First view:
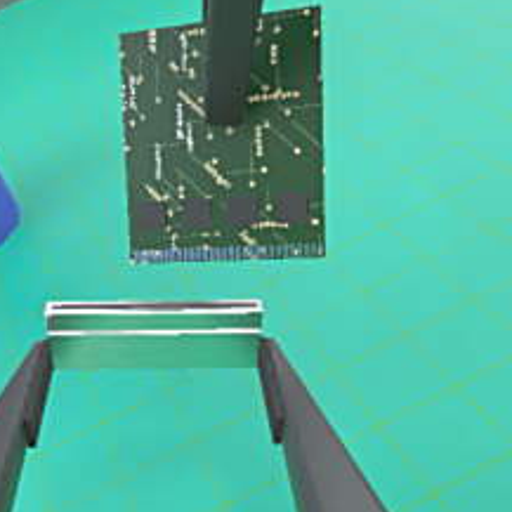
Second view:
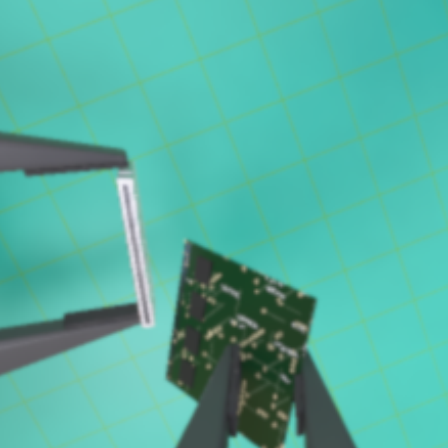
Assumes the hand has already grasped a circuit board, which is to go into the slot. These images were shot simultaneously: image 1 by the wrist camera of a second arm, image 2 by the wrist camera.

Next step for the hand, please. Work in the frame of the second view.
Swing the circuit board's tail end 32 degrees to the left and 7 degrees away from the viewer, pivoting on its leading end. Roll it 18 degrees anticlockwise, as seen from its tail end. Move the circuit board 15 mm to the left and 19 mm toward the viewer. Then guide it straight in.
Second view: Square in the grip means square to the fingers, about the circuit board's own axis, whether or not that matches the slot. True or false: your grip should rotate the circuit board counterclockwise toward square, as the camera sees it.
True
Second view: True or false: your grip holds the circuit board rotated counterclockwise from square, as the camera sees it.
False
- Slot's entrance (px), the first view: x=154, y=306
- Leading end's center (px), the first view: x=224, y=260
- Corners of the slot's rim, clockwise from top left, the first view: x=53, y=305, x=254, y=302, x=255, y=307, x=52, y=309
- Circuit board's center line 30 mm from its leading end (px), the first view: x=220, y=157
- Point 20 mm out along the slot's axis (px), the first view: x=152, y=248
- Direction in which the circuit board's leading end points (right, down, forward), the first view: [0.04, 0.99, 0.11]
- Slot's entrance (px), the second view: x=137, y=259
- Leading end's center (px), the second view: x=176, y=311
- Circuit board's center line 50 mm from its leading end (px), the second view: x=259, y=361
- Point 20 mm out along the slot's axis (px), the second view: x=135, y=283
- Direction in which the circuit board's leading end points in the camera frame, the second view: [-0.71, -0.36, 0.61]
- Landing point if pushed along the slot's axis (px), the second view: x=175, y=302
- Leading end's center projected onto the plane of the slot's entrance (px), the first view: x=222, y=280
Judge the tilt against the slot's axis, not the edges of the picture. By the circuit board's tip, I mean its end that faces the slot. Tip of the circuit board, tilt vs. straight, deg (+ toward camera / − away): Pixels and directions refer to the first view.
33°
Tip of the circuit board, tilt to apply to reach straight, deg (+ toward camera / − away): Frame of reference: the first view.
-33°
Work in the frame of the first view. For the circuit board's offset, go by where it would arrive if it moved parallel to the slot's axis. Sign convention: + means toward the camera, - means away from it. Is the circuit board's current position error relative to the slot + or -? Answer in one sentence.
The error is -.
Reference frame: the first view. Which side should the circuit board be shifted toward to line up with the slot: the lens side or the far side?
the lens side
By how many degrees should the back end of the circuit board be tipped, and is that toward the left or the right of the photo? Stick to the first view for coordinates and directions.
3°, toward the right.
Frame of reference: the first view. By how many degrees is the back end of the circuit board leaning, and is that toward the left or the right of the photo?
3°, toward the left.
